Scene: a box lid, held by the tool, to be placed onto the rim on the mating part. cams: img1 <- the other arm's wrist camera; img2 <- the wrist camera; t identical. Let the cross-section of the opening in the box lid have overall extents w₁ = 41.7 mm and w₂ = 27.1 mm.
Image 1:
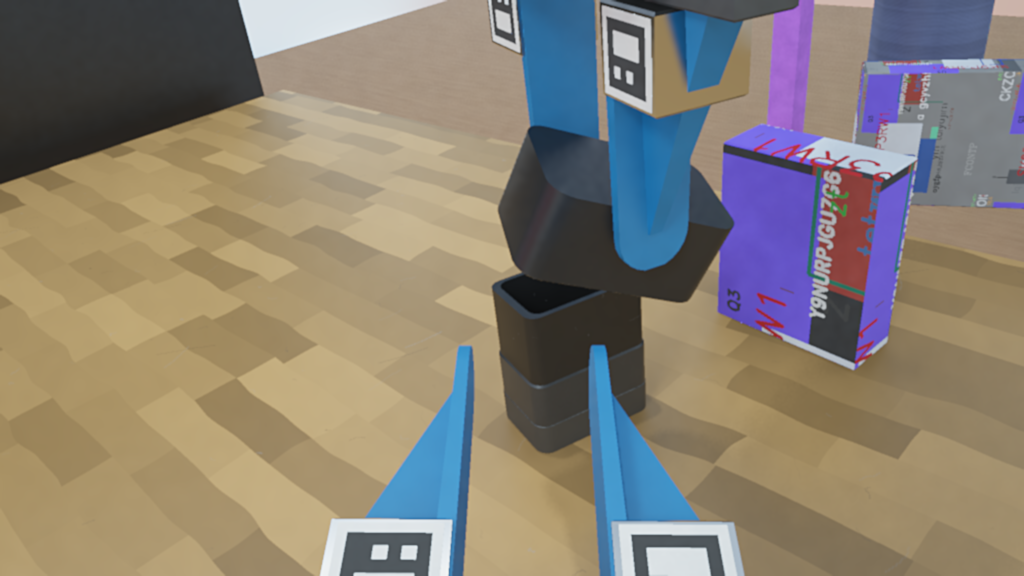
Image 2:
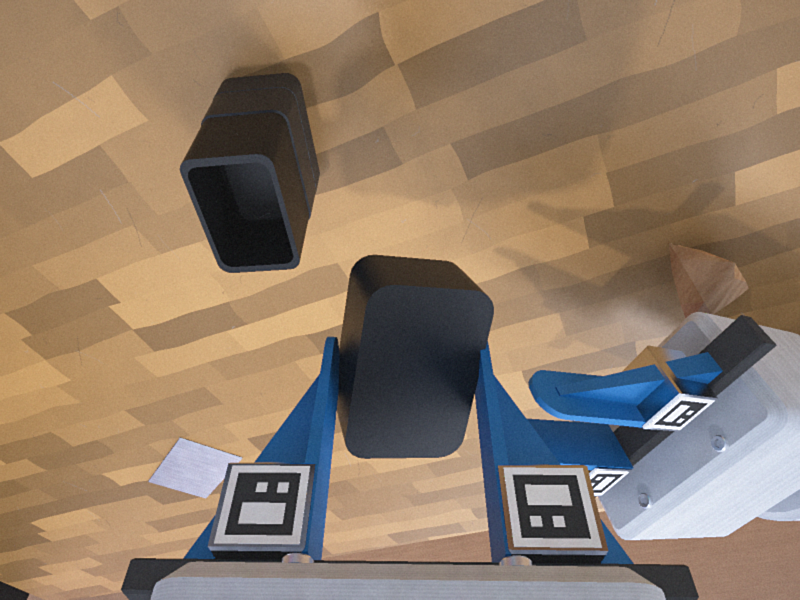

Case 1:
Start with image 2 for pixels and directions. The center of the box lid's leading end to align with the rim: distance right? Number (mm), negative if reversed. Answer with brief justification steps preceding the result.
Leading end at [396, 337], rim at [243, 218]
Gap along the axis ≈ 34.1 mm
Pushed straight on, it lands at [398, 254]
Its miss has a component of 158.2 px right
Scale that way ≈ 3.39 px/mm
Offset = 158.2 / 3.39 = 46.7 mm
So: -46.7

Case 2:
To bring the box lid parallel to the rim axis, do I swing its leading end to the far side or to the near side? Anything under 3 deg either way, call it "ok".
Near side

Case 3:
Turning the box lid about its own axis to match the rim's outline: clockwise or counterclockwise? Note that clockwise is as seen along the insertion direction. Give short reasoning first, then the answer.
Across its leading end, its midline runs from [340, 335] to [449, 340]
Matched to the rim, that would run from [341, 350] to [450, 325]
So it's rolled about 17° clockwise
So: Counterclockwise

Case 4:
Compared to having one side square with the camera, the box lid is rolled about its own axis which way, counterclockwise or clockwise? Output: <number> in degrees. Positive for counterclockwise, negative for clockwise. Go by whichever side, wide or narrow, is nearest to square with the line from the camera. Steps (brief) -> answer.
Across its leading end, its midline runs from [340, 335] to [449, 340]
Square to the camera, that would run from [346, 364] to [446, 310]
So it's rolled about 35° clockwise
So: -35

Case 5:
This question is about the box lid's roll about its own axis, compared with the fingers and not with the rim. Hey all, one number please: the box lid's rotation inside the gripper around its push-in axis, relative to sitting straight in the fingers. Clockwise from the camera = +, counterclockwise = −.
10°
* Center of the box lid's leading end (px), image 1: [593, 252]
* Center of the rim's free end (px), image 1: [565, 280]
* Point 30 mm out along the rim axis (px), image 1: [558, 189]
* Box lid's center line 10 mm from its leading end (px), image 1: [610, 216]
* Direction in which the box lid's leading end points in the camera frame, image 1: [-0.33, 0.76, 0.56]
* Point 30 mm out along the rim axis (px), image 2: [219, 289]
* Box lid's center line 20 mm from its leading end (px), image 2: [417, 375]
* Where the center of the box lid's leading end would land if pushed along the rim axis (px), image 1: [600, 370]

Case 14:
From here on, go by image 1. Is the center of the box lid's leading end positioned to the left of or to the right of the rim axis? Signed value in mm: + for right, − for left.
7.7

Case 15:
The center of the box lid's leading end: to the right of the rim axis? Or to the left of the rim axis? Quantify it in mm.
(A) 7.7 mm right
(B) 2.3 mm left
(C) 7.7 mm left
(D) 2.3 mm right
A

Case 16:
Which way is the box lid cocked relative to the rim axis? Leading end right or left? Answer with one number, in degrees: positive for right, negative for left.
-25

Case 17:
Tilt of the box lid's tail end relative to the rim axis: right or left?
Right
